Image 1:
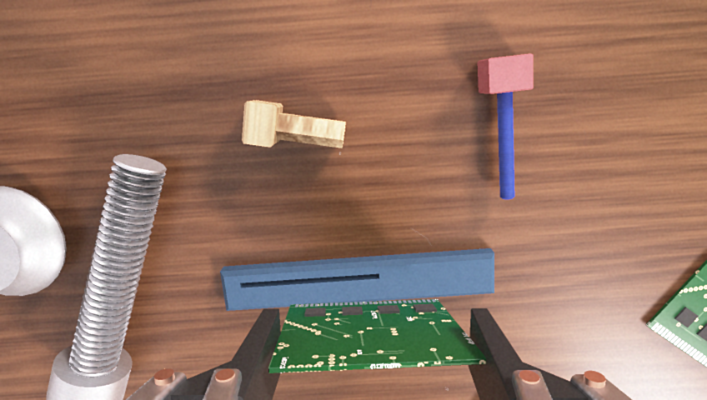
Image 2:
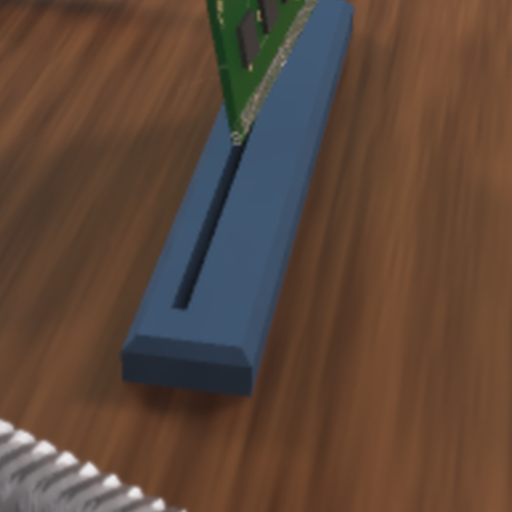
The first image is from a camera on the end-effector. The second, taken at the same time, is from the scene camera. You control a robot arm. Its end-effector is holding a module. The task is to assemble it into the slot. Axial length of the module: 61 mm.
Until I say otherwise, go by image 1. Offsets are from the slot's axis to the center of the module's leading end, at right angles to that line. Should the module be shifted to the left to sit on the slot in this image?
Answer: Yes
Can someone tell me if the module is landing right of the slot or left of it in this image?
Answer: It's landing right of it.
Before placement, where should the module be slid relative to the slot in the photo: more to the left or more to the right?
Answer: It should be slid more to the left.
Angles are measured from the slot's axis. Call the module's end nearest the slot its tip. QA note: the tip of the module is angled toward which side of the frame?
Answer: Left
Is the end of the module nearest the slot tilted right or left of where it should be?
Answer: left
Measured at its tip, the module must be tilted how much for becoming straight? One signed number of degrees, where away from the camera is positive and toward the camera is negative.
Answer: -11°
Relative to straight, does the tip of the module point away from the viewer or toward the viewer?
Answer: away
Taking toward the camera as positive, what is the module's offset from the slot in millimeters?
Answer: -1 mm
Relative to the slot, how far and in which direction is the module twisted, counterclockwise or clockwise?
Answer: It's twisted 3° clockwise.
